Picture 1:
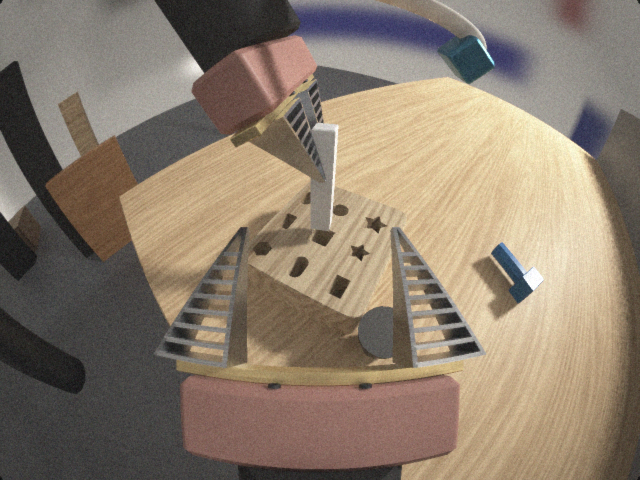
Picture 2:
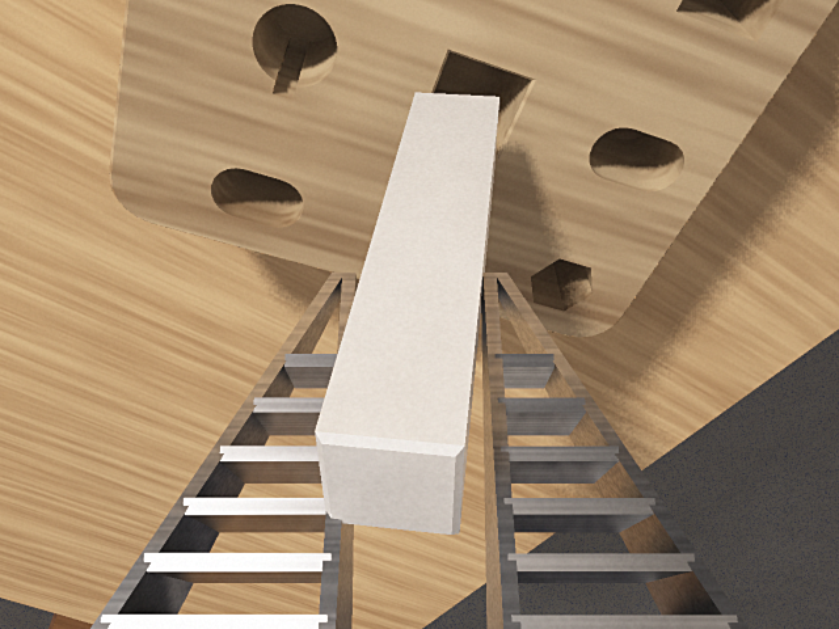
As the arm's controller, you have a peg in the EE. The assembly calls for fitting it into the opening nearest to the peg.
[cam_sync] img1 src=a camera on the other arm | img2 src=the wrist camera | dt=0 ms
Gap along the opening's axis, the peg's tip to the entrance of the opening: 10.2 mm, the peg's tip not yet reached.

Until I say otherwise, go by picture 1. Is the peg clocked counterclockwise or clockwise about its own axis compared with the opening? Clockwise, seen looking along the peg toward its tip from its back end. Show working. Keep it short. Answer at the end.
Across its tip, its midline runs from [313, 223] to [329, 225]
Matched to the opening, that would run from [314, 222] to [328, 227]
So it's rolled about 19° counterclockwise
Answer: counterclockwise
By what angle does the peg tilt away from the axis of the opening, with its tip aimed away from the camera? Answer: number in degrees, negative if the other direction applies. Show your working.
If it were straight, the peg would be seen about 43° from end-on
It's seen about 50° from end-on
Its back end leans 50 - 43 = 7° farther from the camera, so its tip points closer to the camera
Answer: -7
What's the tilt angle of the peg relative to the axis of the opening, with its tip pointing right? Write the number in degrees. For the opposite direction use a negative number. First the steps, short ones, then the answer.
Tip at [321, 224]
50 mm back along its center line: [323, 177]
If it were straight, that would be at [322, 181]
The difference has a component of 1.3 px right
At about 1.26 px/mm, that's 1.3 / 1.26 = 1.0 mm
Its back end leans asin(1.0 / 50) = 1° that way, so its tip points left
Answer: -1
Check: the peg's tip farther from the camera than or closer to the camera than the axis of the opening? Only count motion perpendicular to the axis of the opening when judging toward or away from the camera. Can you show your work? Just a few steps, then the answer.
Picture 1: tip at [321, 224], opening at [321, 235]
Picture 2: tip at [456, 131], opening at [474, 106]
Let g be the gap along the axis, d the offset away from picture 1's camera, and s the offset to the right in picture 1
s ≈ 0.1 mm
In picture 1 it looks 10.1 mm out along the axis: 0.66 g + 0.76 d = 10.1
In picture 2 it looks -4.4 mm across the axis (right is positive): -1.0 d - 0.01 s = -4.4
Solving: g = 10.2 mm, d = 4.4 mm
Answer: farther
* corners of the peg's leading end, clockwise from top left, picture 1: [314, 218], [330, 220], [328, 231], [311, 228]
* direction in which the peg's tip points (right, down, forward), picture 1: [-0.03, 0.73, 0.68]
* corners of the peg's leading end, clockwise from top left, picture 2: [420, 95], [495, 98], [490, 165], [420, 161]
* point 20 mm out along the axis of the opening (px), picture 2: [480, 151]
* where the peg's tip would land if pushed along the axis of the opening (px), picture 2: [454, 109]
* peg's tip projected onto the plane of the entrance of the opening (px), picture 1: [321, 232]
